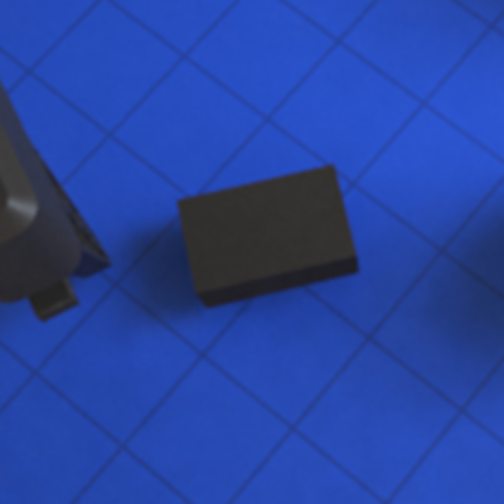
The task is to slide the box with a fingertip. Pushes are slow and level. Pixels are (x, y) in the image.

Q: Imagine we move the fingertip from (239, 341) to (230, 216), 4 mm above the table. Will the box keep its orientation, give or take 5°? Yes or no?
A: No
